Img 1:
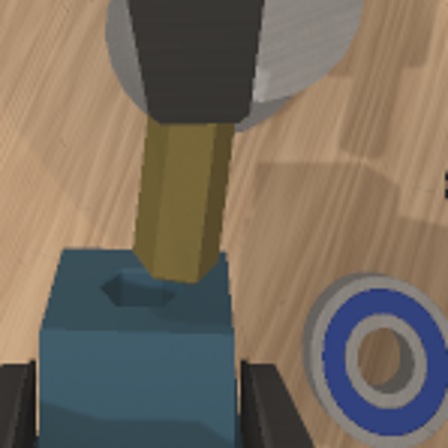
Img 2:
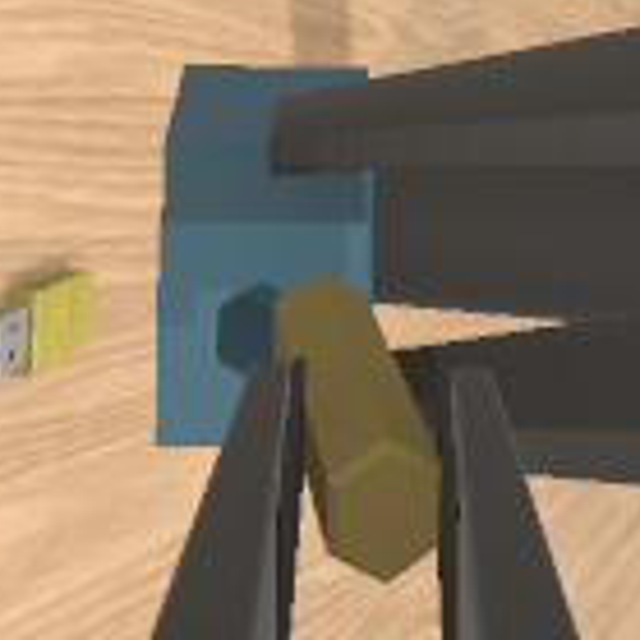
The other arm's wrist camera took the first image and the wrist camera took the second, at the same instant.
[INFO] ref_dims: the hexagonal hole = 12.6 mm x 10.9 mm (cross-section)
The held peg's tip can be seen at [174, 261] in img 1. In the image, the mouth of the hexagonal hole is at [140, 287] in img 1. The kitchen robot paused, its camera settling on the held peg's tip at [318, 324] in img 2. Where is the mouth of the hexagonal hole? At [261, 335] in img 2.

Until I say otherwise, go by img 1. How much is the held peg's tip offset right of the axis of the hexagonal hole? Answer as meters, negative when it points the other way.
0.0050
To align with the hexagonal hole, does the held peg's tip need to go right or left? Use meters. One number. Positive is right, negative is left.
-0.0050
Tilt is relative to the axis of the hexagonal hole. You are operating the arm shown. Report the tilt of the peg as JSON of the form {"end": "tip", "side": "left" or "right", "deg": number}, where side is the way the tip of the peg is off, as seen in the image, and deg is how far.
{"end": "tip", "side": "left", "deg": 6.1}
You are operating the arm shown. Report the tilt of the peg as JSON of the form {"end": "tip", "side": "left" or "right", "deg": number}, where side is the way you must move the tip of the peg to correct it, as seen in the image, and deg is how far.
{"end": "tip", "side": "right", "deg": 6.1}
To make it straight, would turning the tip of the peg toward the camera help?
Yes
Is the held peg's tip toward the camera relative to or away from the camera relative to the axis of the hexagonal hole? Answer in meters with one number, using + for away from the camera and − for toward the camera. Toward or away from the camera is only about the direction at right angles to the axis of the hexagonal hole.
-0.0070
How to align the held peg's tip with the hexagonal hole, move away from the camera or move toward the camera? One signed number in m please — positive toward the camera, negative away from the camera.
-0.0070
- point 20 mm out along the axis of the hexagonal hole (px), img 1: [141, 153]
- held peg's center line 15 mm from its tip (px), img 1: [186, 163]
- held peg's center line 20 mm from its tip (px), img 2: [348, 405]
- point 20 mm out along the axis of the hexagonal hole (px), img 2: [253, 436]
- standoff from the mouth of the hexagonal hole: 0.0071 m
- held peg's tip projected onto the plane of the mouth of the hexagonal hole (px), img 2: [319, 292]
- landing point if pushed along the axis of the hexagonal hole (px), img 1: [174, 311]
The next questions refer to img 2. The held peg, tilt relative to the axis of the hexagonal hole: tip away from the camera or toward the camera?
away
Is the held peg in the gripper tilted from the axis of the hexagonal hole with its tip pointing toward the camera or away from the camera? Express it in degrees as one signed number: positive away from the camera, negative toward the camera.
6.7
